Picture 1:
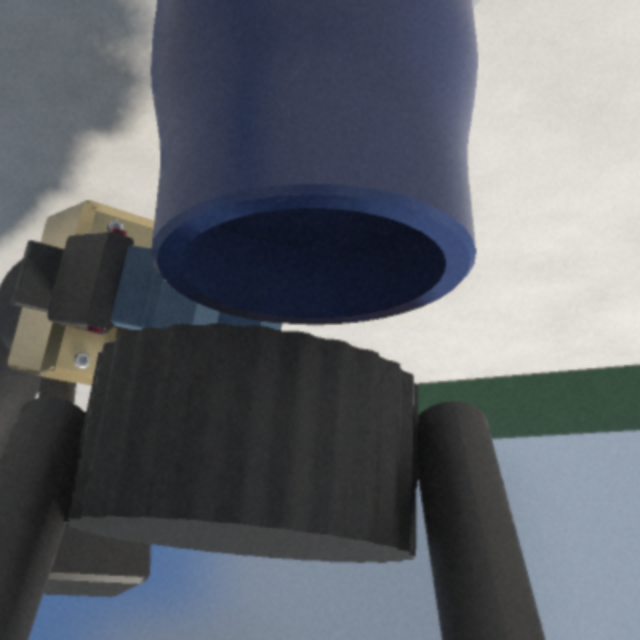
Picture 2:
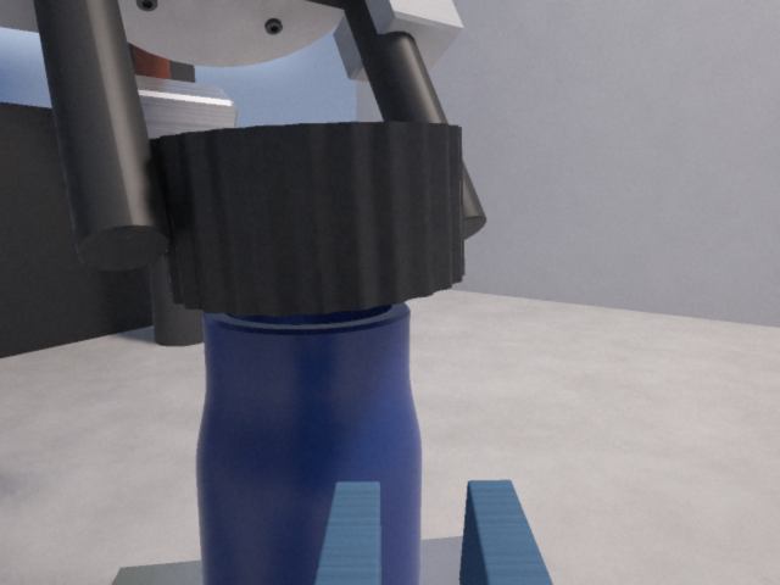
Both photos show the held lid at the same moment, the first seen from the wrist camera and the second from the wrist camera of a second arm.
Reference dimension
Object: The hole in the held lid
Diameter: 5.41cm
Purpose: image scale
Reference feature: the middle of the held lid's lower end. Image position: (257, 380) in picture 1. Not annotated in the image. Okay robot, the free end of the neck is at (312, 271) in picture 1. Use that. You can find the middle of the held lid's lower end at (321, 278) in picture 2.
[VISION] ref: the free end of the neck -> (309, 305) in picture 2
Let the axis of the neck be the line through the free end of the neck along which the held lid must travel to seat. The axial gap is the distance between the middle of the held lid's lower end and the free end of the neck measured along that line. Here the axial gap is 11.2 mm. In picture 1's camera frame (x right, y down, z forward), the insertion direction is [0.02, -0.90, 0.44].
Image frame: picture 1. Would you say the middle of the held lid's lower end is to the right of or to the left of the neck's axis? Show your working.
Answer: Leading end at (257, 380), neck at (312, 271)
Gap along the axis ≈ 11.2 mm
Pushed straight on, it lands at (259, 324)
Its miss has a component of 51.1 px to the left
Scale that way ≈ 5.54 px/mm
Offset = 51.1 / 5.54 = 9.2 mm
Final answer: left

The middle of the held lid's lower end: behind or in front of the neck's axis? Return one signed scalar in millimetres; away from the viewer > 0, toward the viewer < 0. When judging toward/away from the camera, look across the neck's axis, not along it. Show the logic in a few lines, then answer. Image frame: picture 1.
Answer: Picture 1: leading end at (257, 380), neck at (312, 271)
Picture 2: leading end at (321, 278), neck at (309, 305)
Let g be the gap along the axis, d the offset away from picture 1's camera, and s the offset to the right in picture 1
s ≈ -9.2 mm
In picture 1 it looks 20.5 mm out along the axis: 0.91 g + 0.41 d + 0.02 s = 20.5
In picture 2 it looks 5.5 mm out along the axis: 0.98 g - 0.18 d + 0.09 s = 5.5
Solving: g = 11.2 mm, d = 25.7 mm
Final answer: 25.7

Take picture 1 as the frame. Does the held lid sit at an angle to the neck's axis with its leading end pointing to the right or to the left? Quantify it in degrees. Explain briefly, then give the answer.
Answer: Leading end at (257, 380)
20 mm back along its center line: (246, 489)
If it were straight, that would be at (254, 489)
The difference has a component of 7.9 px to the left
At about 5.63 px/mm, that's 7.9 / 5.63 = 1.4 mm
Its rear end leans asin(1.4 / 20) = 4° that way, so its leading end points to the right
Final answer: right, 4°
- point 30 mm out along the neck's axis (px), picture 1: (311, 456)
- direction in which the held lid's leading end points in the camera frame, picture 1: [0.09, -0.90, 0.44]
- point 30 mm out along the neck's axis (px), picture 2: (306, 188)
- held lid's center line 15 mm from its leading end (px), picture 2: (316, 207)
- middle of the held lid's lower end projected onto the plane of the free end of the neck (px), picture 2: (322, 330)

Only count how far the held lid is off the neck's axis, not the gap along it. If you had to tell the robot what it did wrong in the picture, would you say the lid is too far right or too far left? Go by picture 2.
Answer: I'd say it's too far right.
